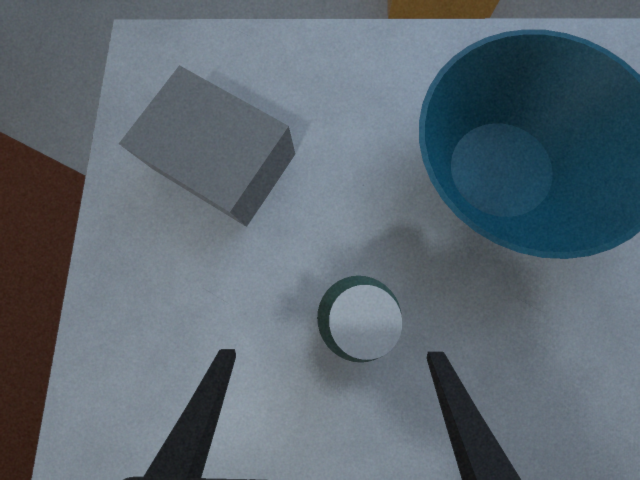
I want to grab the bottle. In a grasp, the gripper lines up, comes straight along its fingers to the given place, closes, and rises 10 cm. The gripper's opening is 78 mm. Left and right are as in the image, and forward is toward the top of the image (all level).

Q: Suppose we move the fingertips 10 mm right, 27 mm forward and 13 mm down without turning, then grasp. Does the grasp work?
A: Yes.

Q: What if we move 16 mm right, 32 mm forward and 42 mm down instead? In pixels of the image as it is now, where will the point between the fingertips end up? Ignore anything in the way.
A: [358, 280]

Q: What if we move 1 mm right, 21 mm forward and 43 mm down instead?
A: [331, 300]
